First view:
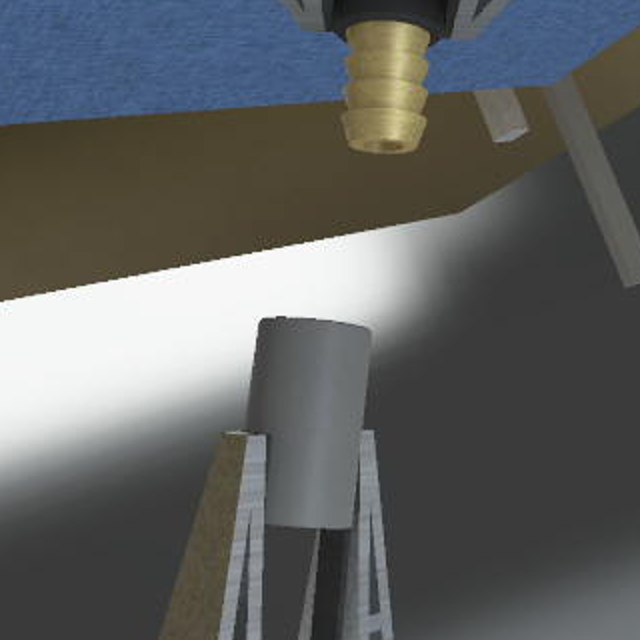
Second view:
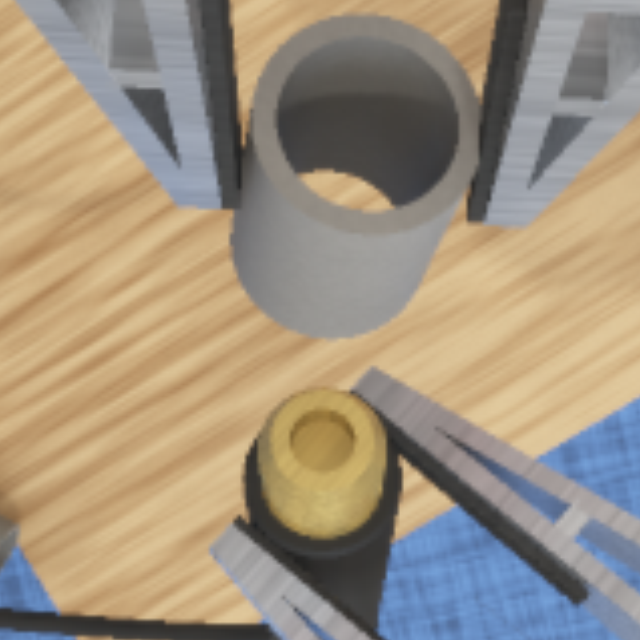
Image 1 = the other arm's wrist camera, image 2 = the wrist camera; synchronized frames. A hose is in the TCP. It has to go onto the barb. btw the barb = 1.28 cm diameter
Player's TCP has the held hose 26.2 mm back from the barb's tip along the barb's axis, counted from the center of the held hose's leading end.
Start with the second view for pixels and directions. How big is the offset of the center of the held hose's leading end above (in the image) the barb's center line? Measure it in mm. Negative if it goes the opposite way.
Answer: 10.8
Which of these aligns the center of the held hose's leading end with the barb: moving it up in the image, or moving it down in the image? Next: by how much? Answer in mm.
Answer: Down, 10.8 mm
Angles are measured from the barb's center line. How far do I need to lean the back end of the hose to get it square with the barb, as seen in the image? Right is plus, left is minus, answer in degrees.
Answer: -6°
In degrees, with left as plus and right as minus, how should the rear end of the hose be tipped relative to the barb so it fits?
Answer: +6°
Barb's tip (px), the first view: [382, 146]
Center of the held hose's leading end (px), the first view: [316, 325]
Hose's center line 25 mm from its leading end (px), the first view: [294, 502]
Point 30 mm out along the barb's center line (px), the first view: [373, 353]
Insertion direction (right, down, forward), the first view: [0.03, -0.98, 0.20]
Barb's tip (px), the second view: [322, 440]
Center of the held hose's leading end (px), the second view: [329, 245]
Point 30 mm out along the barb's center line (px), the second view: [322, 355]
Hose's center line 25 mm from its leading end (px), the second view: [364, 136]
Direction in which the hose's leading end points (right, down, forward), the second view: [-0.18, 0.20, 0.96]
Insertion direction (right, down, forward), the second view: [-0.08, 0.21, 0.98]
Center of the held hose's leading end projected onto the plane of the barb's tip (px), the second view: [328, 332]
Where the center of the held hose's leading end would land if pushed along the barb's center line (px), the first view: [326, 152]
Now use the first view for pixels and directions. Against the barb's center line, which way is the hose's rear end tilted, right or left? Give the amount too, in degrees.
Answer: Left, 3°
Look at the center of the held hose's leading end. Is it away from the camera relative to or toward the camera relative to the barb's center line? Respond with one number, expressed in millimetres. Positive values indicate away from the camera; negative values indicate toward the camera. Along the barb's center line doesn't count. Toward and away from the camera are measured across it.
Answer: 6.9
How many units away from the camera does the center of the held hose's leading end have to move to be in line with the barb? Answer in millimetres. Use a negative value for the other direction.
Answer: -6.9
